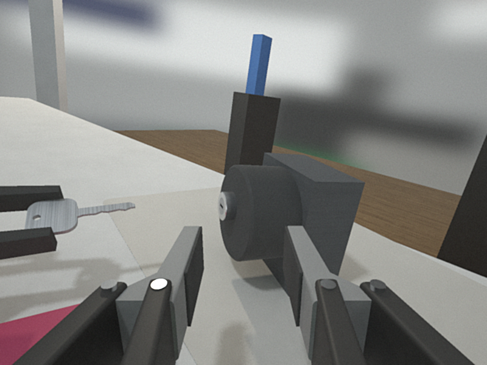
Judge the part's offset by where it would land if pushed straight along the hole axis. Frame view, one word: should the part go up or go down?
down
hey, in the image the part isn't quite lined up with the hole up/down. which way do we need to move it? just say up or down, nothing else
down
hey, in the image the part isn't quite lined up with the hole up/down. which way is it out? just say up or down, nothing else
up
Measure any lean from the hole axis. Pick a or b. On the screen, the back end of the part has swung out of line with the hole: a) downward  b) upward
a
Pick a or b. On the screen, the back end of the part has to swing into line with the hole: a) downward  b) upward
b
